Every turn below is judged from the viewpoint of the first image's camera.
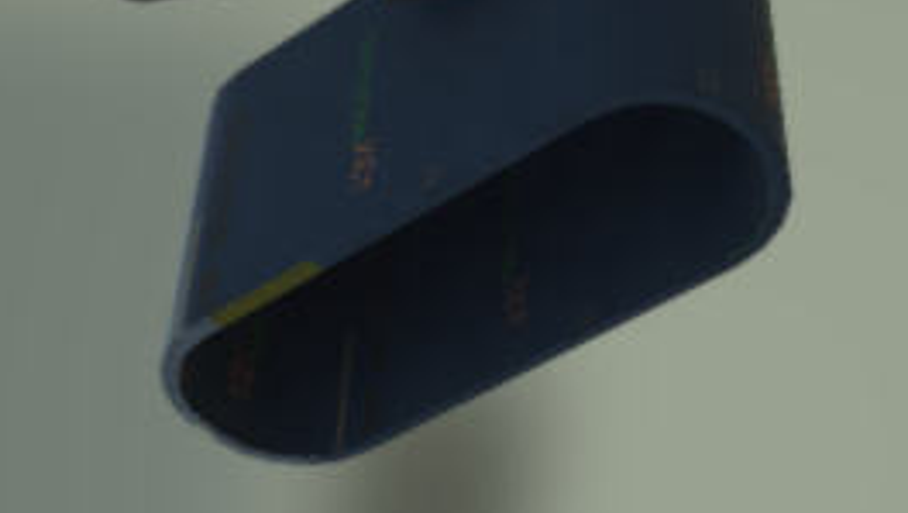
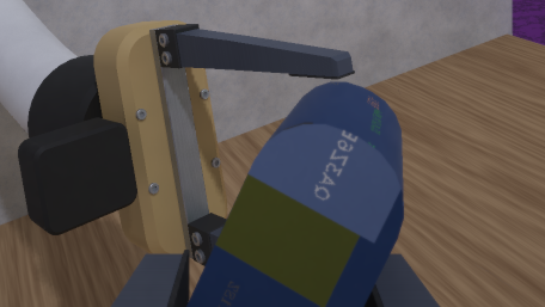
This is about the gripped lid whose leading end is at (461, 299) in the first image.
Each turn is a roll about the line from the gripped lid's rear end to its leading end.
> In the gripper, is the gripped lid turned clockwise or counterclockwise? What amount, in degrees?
25° counterclockwise
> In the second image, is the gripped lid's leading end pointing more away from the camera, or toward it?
Away
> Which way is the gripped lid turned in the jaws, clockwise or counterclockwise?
Counterclockwise
